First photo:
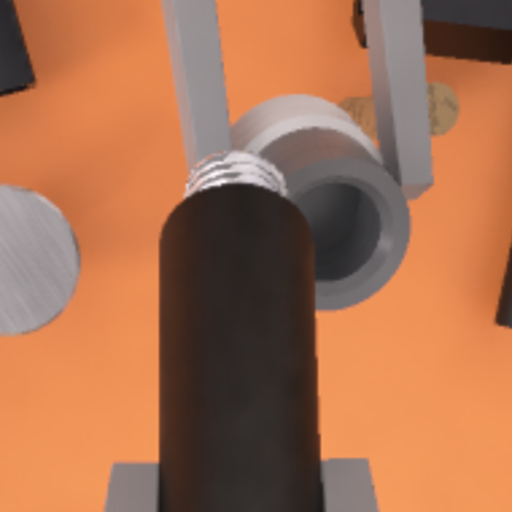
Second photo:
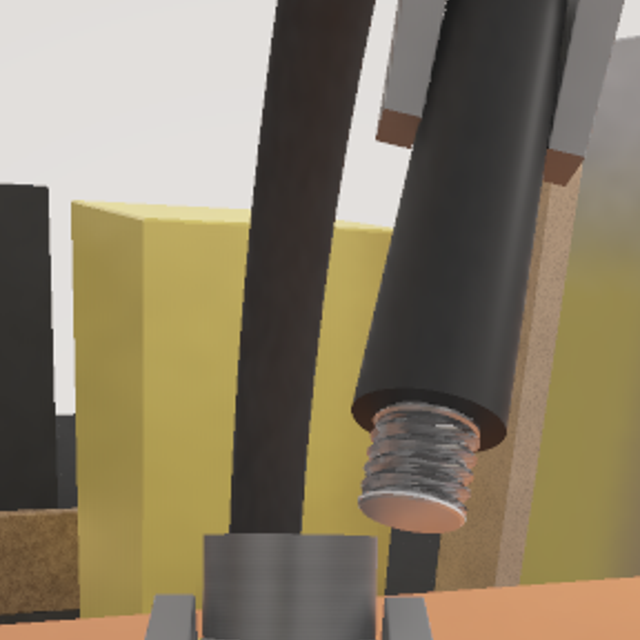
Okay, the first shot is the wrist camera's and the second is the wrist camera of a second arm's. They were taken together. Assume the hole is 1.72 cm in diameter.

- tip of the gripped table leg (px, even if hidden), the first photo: [235, 192]
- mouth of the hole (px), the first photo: [333, 237]
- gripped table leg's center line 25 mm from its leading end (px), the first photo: [237, 295]
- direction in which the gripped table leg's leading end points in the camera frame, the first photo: [-0.03, -0.75, 0.67]
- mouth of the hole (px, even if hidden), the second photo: [290, 536]
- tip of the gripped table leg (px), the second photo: [410, 516]
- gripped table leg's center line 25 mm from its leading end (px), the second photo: [440, 354]
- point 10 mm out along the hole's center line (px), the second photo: [291, 469]
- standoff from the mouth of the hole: 3 mm
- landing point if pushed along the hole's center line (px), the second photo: [410, 535]
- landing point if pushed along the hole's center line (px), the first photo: [231, 185]
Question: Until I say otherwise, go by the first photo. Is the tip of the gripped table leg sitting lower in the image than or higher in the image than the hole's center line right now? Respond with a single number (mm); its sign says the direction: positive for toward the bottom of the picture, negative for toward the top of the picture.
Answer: -10
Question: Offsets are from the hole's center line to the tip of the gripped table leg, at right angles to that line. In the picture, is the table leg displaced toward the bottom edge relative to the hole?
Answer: No
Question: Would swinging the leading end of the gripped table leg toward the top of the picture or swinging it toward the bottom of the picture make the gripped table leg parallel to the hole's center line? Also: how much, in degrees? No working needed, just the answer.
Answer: 14 degrees down
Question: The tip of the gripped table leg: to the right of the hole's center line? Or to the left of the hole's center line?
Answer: left
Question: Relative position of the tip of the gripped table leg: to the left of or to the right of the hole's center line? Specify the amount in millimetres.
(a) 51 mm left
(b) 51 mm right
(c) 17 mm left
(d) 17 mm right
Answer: c
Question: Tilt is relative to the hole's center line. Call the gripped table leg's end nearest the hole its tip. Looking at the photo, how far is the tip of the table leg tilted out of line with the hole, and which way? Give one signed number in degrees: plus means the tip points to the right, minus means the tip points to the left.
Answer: 11°
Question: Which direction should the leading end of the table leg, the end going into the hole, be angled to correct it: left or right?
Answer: left
